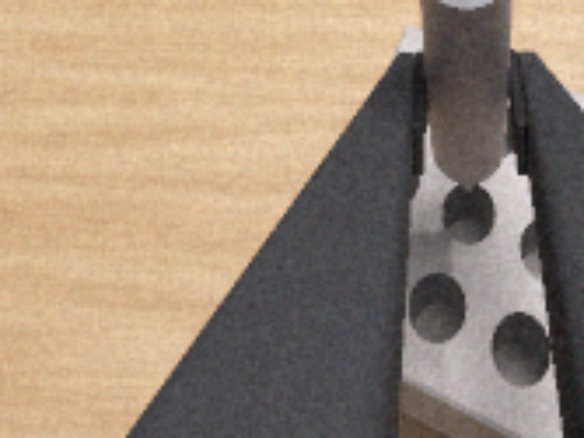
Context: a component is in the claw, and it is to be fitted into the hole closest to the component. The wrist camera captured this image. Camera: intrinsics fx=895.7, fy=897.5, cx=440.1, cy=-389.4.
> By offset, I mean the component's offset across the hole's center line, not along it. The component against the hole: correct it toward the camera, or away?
toward the camera

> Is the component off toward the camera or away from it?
away
